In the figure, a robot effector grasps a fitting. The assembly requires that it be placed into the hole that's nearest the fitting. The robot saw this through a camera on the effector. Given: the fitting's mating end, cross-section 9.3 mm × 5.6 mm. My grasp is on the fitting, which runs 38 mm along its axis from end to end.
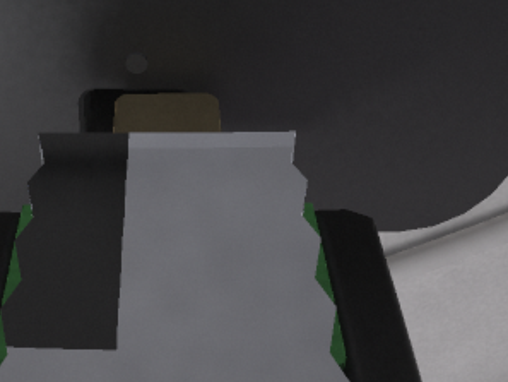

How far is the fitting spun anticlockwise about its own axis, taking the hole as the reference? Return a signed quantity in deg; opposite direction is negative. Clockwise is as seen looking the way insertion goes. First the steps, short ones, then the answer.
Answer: Across its leading end, its midline runs from (118, 118) to (215, 117)
Matched to the hole, that would run from (118, 117) to (215, 118)
So it's rolled about 1° anticlockwise
Final answer: +1

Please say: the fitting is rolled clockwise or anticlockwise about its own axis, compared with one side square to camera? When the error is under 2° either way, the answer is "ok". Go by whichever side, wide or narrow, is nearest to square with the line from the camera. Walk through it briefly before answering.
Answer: Across its leading end, its midline runs from (118, 118) to (215, 117)
Square to the camera, that would run from (118, 118) to (215, 117)
So it's rolled about 0°
Final answer: ok

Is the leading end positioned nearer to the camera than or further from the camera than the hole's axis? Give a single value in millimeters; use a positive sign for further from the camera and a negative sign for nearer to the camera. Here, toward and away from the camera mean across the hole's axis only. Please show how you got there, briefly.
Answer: Leading end at (167, 118), hole at (137, 120)
Gap along the axis ≈ 1.8 mm
Pushed straight in, it lands at (167, 107)
Its miss has a component of 14.3 px nearer to the camera
Scale that way ≈ 8.82 px/mm
Offset = 14.3 / 8.82 = 1.6 mm
Final answer: -1.6

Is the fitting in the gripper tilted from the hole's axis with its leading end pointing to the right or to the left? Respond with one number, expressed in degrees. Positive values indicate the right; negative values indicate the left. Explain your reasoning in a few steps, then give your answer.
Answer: Leading end at (167, 118)
20 mm back along its center line: (168, 276)
If it were straight, that would be at (168, 276)
The difference has a component of 0.0 px to the right
At about 14.1 px/mm, that's 0.0 / 14.1 = 0.0 mm
Its tail end leans asin(0.0 / 20) = 0° that way
Final answer: 0
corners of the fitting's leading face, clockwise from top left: (117, 93), (215, 93), (214, 141), (120, 141)
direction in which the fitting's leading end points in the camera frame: [0.00, -0.49, 0.87]
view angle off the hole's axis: 35°
